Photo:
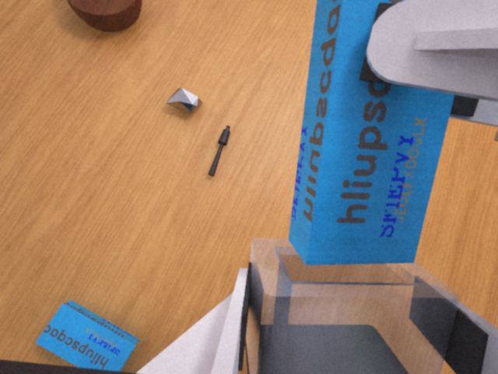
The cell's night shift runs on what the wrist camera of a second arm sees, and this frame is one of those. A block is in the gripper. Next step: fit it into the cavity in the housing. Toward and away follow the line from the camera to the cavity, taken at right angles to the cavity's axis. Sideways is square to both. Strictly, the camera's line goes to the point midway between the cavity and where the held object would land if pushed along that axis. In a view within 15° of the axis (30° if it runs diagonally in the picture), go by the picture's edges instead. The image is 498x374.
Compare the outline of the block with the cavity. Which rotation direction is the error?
Counterclockwise
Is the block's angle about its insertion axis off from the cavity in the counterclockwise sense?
Yes.
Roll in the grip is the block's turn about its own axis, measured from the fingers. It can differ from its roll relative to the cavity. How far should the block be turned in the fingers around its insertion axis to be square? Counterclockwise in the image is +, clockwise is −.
-28.0°
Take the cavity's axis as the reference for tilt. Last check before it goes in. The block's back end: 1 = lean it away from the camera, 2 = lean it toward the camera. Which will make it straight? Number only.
1
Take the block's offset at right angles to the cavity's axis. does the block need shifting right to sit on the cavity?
no
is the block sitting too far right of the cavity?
yes
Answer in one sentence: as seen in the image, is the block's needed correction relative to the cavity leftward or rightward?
Its needed correction is leftward.
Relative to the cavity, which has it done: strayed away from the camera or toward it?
toward
